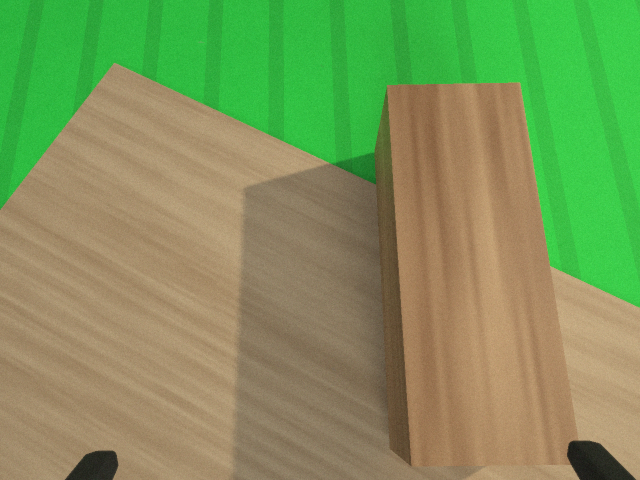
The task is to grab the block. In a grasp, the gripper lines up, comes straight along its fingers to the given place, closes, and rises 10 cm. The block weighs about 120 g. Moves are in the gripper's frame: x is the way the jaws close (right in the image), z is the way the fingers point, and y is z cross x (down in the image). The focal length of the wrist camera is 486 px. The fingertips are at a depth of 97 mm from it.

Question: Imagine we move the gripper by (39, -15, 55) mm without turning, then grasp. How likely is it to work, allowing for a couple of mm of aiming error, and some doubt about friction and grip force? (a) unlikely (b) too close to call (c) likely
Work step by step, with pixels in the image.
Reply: Open fingertips: (314, 282) and (617, 275)
Their height above the table: 35 mm
Way in: clear.
The fingers overlap it by 13 mm from their tips.
Width at the pads: 41 mm
Once gripped, the pads press on it head-on.
Weight: about 120 g
Center of mass: (453, 270)
The pads can hold that.
Answer: c

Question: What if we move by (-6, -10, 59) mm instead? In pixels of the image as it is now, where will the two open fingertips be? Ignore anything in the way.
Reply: (170, 297) and (460, 290)

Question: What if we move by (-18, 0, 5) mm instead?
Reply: (42, 445) and (472, 435)
